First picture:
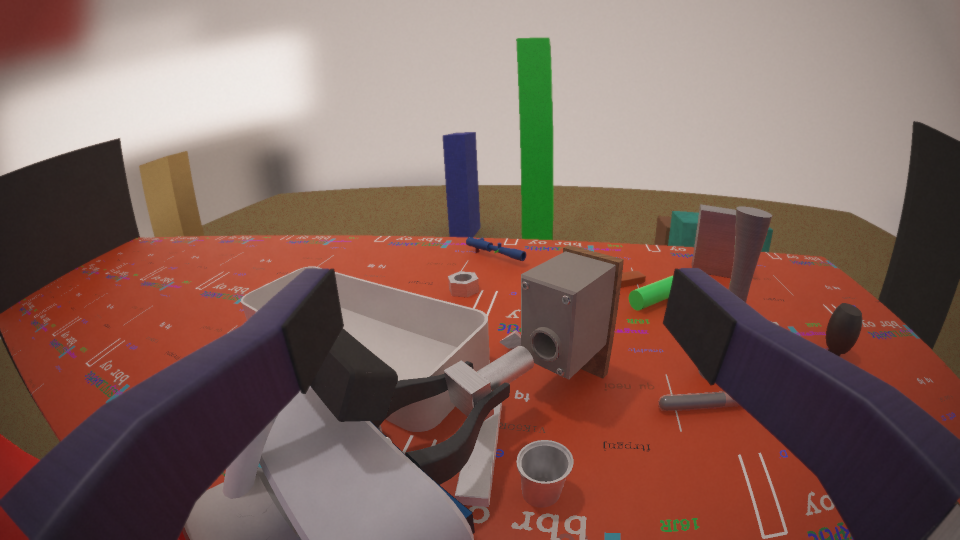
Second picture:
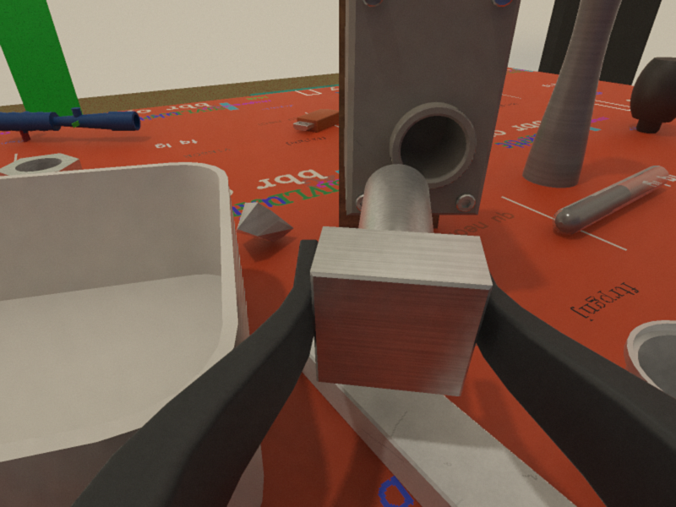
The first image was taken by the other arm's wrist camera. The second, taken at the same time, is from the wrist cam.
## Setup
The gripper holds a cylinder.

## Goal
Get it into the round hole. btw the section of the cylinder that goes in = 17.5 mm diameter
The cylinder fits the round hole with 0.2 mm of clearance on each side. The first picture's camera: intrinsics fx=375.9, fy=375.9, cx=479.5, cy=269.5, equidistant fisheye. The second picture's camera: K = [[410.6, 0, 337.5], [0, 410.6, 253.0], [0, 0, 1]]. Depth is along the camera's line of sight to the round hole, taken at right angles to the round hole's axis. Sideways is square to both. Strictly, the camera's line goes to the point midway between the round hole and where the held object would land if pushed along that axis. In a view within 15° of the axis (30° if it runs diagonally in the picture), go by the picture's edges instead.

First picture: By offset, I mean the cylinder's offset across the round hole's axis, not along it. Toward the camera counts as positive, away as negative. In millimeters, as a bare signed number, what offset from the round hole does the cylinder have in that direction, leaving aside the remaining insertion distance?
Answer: -14.3
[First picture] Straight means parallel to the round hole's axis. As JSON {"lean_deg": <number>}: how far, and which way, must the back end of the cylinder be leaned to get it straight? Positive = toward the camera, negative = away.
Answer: {"lean_deg": 8}
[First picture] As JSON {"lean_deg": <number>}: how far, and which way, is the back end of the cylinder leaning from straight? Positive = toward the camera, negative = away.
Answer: {"lean_deg": -8}
